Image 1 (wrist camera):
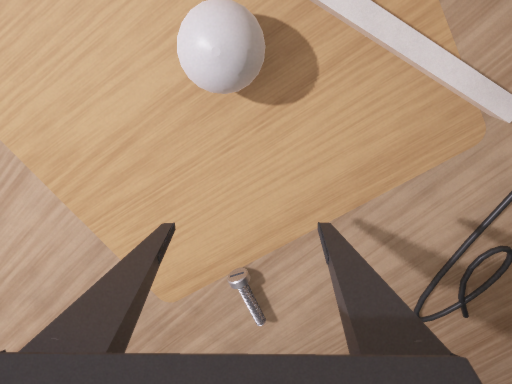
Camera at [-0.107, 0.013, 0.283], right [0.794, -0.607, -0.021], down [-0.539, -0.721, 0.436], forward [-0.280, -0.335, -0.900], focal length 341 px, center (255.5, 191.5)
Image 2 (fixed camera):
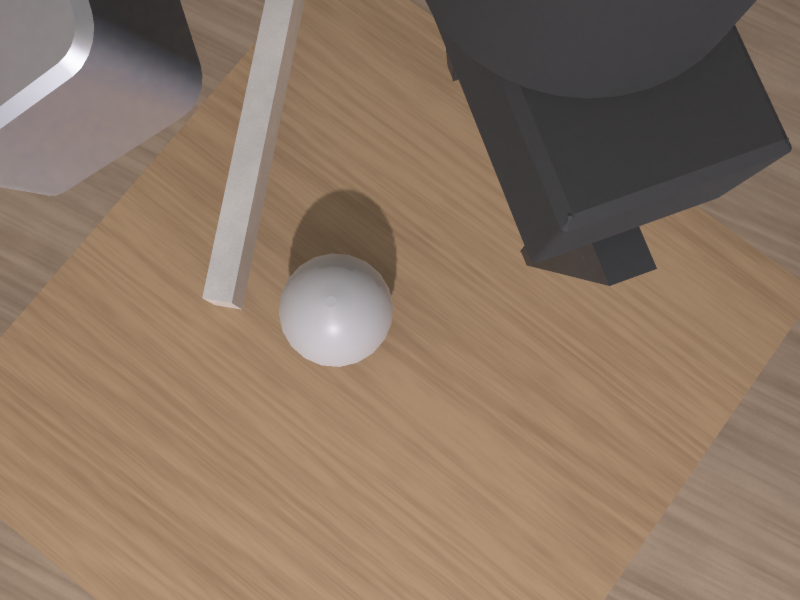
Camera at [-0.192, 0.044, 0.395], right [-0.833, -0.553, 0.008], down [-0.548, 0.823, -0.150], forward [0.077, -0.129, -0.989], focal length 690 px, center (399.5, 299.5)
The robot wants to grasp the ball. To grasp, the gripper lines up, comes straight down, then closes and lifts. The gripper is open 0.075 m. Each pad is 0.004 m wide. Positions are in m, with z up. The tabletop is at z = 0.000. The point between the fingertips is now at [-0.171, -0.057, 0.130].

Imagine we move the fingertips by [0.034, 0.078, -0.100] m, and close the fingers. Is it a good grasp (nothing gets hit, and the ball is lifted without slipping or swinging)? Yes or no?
Yes
